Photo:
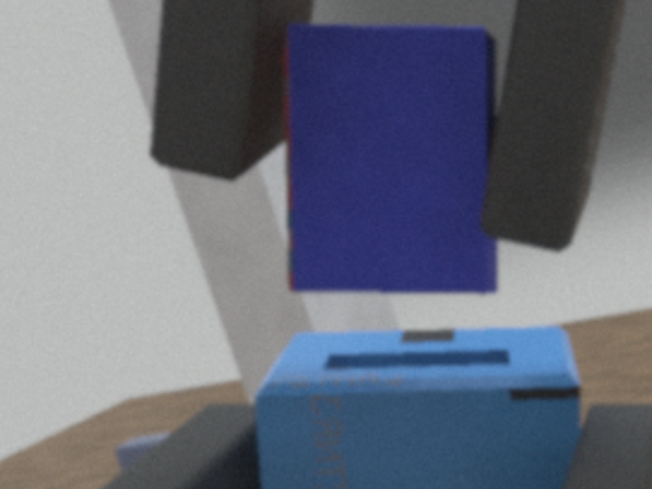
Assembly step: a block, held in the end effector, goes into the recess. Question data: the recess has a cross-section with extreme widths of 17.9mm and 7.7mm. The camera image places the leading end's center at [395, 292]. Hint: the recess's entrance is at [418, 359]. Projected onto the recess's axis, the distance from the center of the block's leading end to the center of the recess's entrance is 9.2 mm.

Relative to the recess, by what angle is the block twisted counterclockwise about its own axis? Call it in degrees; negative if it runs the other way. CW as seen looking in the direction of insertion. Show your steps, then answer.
Across its leading end, its midline runs from [298, 291] to [492, 294]
Matched to the recess, that would run from [295, 291] to [493, 293]
So it's rolled about 8° clockwise
Answer: -8
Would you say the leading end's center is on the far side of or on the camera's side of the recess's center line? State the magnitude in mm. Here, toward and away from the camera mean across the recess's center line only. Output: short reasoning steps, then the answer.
Leading end at [395, 292], recess at [418, 359]
Gap along the axis ≈ 9.2 mm
Pushed straight in, it lands at [401, 395]
Its miss has a component of 35.8 px towards the camera
Scale that way ≈ 2.19 px/mm
Offset = 35.8 / 2.19 = 16.3 mm
Answer: Camera's side, 16.3 mm
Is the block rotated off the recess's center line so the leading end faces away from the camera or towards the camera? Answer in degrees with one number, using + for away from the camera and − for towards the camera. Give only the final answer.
-8
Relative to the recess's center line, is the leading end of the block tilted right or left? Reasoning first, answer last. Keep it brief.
Leading end at [395, 292]
20 mm back along its center line: [392, 58]
If it were straight, that would be at [382, 56]
The difference has a component of 10.1 px right
At about 11.98 px/mm, that's 10.1 / 11.98 = 0.8 mm
Its rear end leans asin(0.8 / 20) = 2° that way, so its leading end points left
Answer: Left
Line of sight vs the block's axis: 89 degrees
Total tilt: 8 degrees
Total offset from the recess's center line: 16.4 mm
